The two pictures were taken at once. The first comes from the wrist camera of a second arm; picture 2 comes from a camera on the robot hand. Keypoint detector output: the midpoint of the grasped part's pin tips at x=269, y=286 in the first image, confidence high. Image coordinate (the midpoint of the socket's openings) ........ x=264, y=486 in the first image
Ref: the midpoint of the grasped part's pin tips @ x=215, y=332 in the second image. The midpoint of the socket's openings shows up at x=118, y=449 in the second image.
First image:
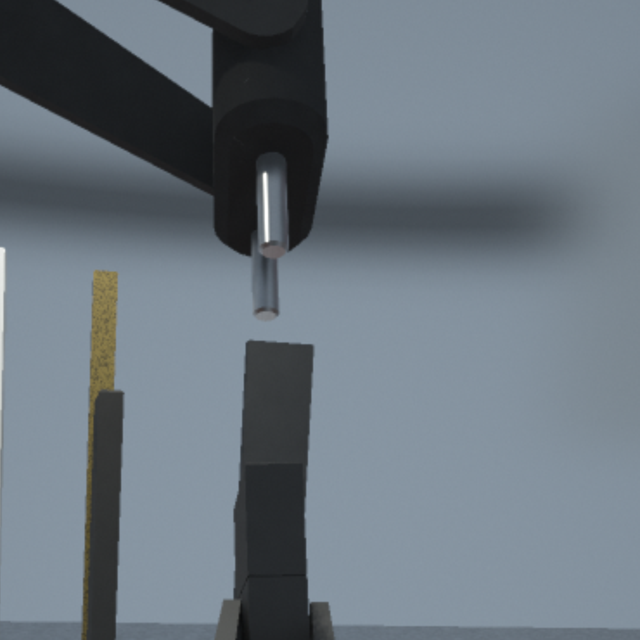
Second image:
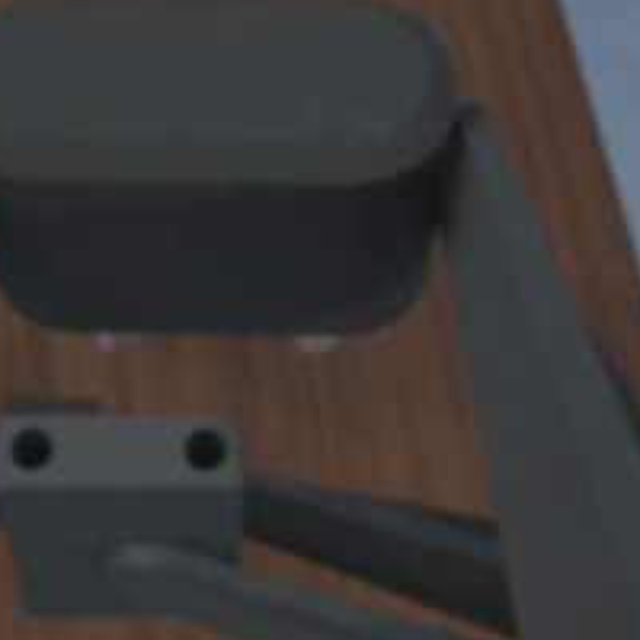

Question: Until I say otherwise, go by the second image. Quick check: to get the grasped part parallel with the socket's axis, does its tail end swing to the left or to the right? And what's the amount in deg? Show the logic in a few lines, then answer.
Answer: Leading end at x=215, y=332
30 mm back along its center line: x=203, y=175
If it were straight, that would be at x=218, y=178
The difference has a component of 15.1 px to the left
At about 12.23 px/mm, that's 15.1 / 12.23 = 1.2 mm
Its tail end leans asin(1.2 / 30) = 2° that way, so its leading end points to the right
Final answer: right, 2°
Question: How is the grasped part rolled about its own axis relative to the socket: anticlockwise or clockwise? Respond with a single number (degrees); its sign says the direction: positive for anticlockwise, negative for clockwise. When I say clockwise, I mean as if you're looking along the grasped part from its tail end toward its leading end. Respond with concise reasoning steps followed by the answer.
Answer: Across its leading end, its midline runs from x=95, y=330 to x=336, y=334
Matched to the socket, that would run from x=95, y=334 to x=336, y=330
So it's rolled about 2° clockwise
Final answer: -2
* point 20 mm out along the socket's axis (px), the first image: x=260, y=367
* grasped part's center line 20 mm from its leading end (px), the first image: x=266, y=173
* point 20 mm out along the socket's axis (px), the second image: x=111, y=376
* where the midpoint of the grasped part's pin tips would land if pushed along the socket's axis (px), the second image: x=213, y=443
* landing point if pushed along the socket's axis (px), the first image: x=276, y=467
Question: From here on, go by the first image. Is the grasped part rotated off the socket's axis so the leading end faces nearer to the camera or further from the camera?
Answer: nearer
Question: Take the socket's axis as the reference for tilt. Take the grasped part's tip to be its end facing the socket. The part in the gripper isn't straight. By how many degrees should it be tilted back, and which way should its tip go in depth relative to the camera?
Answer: 2°, tip away from the camera
